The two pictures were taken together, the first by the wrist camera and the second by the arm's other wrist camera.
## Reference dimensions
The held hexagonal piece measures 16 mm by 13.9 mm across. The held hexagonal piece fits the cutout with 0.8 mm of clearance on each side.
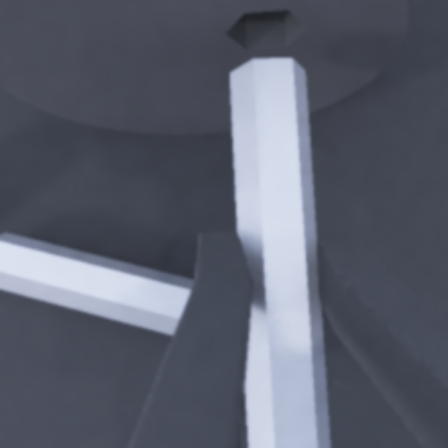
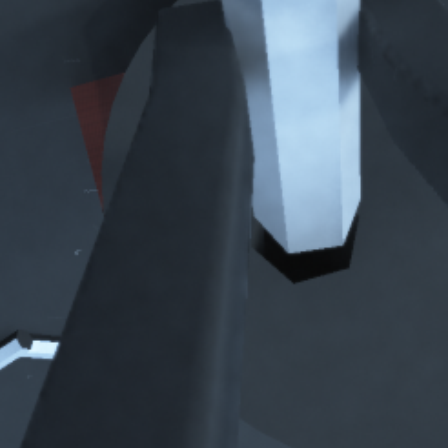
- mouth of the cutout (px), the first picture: x=266, y=30
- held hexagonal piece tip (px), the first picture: x=267, y=72
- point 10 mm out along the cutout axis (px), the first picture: x=267, y=73
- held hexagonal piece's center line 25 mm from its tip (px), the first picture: x=274, y=186
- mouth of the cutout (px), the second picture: x=305, y=230
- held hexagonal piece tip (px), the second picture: x=306, y=207
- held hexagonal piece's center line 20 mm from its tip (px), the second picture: x=301, y=139
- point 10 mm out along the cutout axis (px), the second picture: x=305, y=205
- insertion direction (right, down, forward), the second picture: [0.13, 0.53, 0.84]
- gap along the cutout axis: 10 mm
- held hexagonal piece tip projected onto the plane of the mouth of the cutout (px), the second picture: x=306, y=233
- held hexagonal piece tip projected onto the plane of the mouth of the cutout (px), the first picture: x=266, y=29
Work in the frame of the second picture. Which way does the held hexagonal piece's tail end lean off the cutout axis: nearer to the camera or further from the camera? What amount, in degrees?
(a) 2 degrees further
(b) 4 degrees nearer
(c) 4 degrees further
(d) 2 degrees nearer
c
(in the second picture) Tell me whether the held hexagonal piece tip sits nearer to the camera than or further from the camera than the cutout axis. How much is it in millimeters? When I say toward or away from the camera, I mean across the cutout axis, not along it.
0 mm
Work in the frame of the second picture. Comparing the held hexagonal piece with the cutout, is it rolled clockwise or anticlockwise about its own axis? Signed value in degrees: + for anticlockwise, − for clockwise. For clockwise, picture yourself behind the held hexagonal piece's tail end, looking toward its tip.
-8
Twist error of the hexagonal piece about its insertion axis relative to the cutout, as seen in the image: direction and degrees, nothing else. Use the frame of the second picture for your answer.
clockwise 8°
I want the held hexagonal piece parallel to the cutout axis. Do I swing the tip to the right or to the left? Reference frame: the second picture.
left
